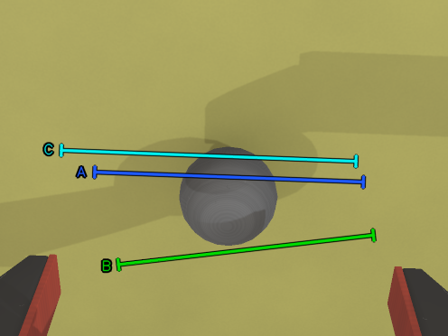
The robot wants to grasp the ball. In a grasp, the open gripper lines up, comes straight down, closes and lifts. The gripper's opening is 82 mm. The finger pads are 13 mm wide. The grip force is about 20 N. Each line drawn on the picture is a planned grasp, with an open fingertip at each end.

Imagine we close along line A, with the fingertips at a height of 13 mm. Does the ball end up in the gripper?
Yes
